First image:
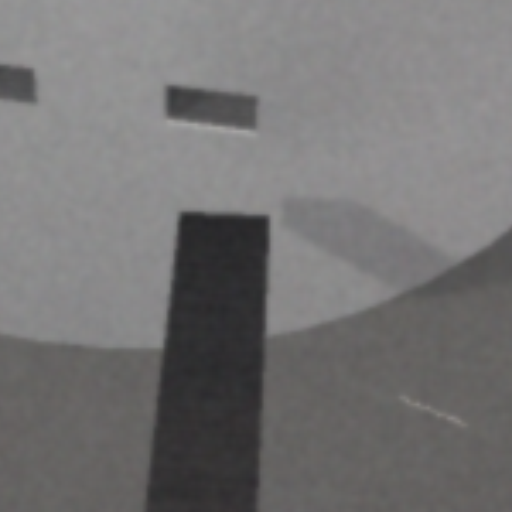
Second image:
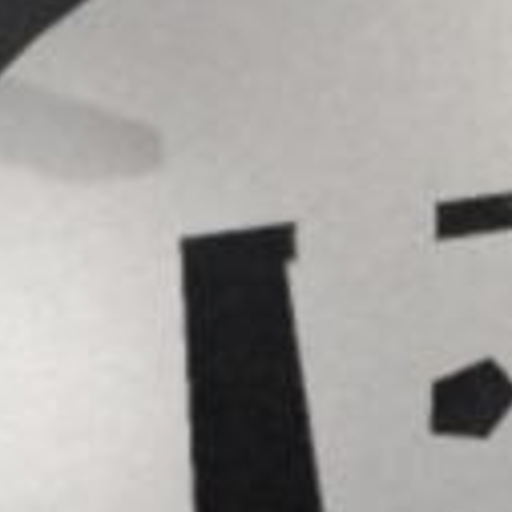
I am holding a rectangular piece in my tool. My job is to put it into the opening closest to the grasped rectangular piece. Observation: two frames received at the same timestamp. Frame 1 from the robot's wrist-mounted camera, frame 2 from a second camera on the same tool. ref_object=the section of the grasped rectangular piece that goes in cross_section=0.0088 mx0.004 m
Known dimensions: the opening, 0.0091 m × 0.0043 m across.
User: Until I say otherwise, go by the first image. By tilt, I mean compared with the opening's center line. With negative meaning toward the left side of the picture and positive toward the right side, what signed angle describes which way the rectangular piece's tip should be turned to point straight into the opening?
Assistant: +8.6°
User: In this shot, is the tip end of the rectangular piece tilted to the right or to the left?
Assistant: It's tilted to the left.
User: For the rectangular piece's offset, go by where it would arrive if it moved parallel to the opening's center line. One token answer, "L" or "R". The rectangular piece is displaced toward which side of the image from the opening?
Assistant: R
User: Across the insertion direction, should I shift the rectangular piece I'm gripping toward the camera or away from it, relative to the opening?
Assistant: I should shift it toward the camera.
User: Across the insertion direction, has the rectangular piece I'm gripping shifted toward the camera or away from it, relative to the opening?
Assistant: It has shifted away from the camera.
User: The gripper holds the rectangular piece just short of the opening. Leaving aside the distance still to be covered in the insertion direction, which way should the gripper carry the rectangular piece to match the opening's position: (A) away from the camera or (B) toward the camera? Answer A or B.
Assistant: B
